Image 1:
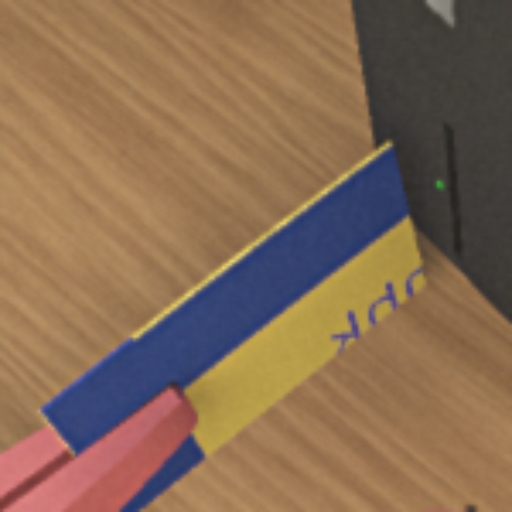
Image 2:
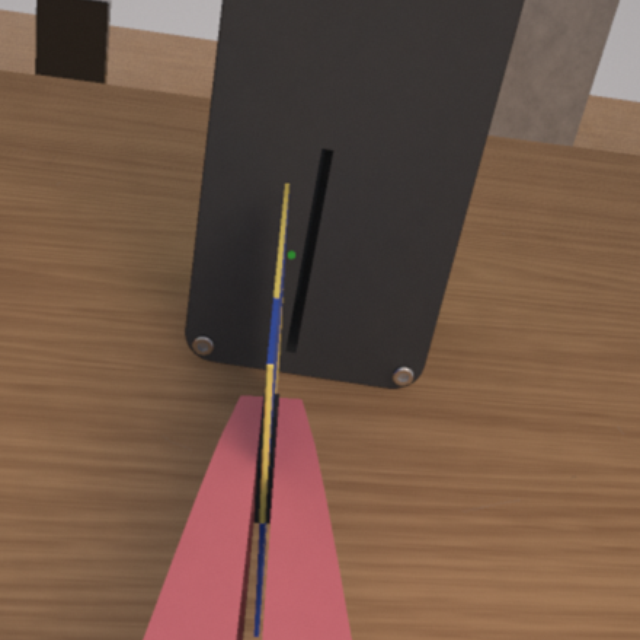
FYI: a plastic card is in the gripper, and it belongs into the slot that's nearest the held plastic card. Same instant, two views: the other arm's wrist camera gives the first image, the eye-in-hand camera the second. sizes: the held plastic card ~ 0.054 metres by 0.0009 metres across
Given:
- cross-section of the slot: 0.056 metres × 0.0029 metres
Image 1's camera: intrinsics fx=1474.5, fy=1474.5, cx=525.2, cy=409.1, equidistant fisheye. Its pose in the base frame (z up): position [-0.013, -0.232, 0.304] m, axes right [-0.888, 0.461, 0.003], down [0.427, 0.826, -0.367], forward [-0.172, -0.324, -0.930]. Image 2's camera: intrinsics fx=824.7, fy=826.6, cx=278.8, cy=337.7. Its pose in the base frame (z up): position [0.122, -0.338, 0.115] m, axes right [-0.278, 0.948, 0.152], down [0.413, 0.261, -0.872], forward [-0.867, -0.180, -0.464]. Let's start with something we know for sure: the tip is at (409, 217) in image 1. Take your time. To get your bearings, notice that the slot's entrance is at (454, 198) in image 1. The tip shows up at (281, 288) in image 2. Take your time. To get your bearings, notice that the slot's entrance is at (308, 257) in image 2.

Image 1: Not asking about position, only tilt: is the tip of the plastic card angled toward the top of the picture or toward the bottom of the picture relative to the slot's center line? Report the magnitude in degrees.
0 degrees
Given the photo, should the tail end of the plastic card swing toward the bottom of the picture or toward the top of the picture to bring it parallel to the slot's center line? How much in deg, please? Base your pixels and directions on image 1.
0 degrees
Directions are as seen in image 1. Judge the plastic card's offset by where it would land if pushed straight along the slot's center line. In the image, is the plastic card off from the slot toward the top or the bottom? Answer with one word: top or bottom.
top
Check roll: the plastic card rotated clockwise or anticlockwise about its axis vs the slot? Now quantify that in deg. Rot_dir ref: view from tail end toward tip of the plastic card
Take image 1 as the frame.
Anticlockwise, 6 degrees
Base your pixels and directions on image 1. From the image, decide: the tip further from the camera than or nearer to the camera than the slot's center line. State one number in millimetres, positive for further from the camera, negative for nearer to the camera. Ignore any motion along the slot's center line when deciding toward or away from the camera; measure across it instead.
8
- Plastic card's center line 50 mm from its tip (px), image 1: (223, 361)
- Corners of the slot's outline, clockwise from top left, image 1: (443, 121), (453, 130), (463, 263), (455, 255)
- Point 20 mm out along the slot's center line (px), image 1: (380, 254)
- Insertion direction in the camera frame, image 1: [0.75, -0.62, 0.25]
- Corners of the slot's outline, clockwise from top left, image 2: (321, 148), (333, 150), (296, 353), (285, 351)
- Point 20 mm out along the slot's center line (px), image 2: (307, 289)
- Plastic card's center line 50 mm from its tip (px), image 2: (272, 394)
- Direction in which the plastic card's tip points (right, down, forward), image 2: [0.04, -0.46, 0.88]
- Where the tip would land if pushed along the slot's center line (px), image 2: (282, 276)
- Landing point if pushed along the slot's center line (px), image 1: (438, 195)
